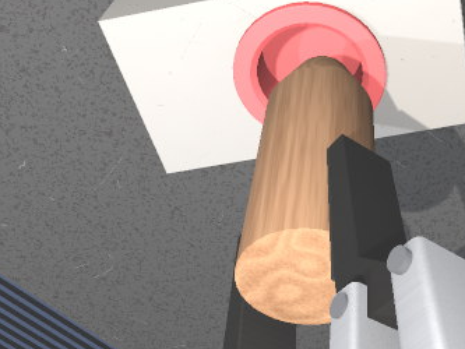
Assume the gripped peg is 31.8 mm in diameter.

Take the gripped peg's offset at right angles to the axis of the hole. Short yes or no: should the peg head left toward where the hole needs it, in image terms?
Yes
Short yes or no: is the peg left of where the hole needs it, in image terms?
No
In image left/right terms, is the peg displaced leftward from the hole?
No
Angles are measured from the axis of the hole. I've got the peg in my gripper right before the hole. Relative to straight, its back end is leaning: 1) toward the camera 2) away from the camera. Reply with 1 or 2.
2
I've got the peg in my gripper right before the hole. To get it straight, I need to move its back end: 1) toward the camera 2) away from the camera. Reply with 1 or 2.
1
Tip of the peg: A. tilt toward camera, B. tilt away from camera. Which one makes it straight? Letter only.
B
